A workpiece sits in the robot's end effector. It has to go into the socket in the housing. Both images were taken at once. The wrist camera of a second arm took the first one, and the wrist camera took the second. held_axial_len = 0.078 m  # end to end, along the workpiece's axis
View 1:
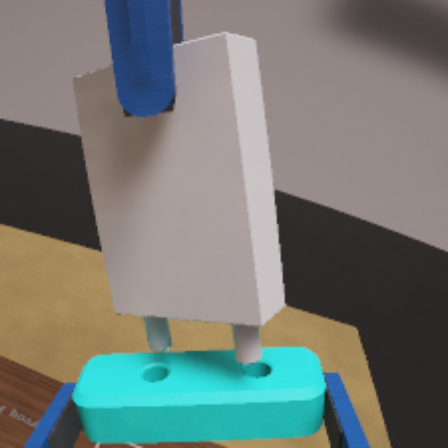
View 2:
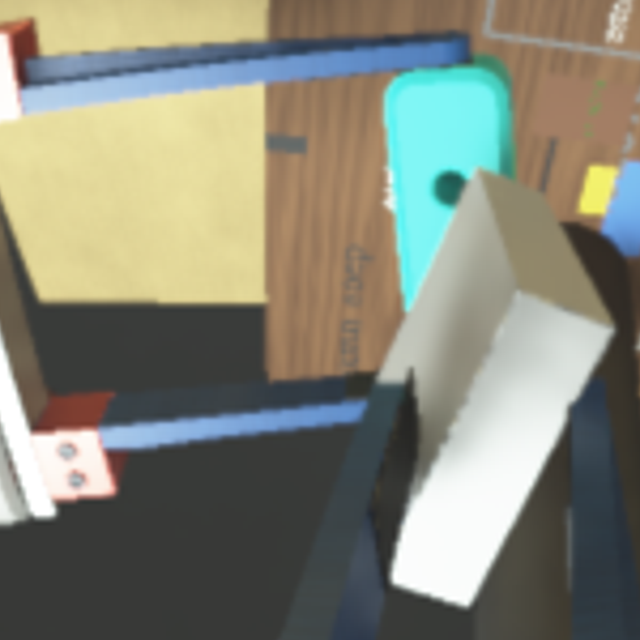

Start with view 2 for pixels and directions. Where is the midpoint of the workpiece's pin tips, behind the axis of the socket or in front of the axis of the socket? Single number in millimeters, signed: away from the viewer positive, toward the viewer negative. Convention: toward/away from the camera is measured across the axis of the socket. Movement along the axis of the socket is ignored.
-0.3
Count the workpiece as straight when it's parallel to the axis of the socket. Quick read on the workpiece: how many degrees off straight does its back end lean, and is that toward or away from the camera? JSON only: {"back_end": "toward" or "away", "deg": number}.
{"back_end": "toward", "deg": 7}
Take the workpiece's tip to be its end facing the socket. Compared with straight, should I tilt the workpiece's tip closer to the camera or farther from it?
Closer to the camera.
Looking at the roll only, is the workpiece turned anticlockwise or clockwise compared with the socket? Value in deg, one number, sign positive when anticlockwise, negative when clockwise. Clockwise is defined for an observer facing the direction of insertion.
-29
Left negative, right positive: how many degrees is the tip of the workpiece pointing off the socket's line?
-8°
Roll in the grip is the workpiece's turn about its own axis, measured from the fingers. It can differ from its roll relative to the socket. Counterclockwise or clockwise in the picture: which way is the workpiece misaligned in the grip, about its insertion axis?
clockwise
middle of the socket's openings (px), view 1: [205, 370]
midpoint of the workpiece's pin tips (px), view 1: [202, 353]
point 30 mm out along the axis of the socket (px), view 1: [196, 273]
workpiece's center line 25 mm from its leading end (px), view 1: [188, 265]
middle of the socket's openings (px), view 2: [456, 256]
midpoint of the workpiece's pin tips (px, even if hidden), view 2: [453, 266]
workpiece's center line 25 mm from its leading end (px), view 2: [462, 311]
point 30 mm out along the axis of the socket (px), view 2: [439, 323]
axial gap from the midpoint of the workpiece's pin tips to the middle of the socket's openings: 5.8 mm
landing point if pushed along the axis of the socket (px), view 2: [456, 254]
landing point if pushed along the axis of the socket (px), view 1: [204, 370]
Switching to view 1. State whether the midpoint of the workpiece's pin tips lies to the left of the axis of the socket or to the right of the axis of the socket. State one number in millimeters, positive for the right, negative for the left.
-0.4
